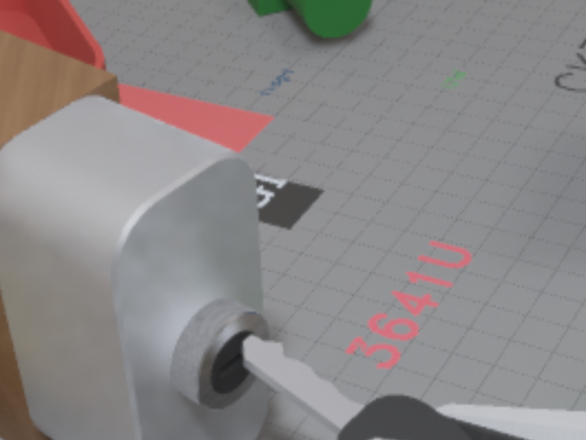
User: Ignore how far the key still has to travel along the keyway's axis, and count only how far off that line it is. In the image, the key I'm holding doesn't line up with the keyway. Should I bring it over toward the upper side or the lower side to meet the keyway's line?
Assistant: lower

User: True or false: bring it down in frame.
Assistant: True

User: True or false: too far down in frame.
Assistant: False

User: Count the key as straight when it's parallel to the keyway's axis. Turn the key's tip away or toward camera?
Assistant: away

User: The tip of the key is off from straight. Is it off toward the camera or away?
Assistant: toward

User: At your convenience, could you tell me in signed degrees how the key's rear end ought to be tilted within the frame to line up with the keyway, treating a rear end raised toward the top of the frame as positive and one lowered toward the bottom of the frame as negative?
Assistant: +7.4°

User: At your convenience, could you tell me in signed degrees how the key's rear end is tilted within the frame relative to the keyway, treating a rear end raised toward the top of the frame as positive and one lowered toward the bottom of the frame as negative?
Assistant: -7.4°

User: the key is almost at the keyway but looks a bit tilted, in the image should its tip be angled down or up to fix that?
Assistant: its tip should be angled down.
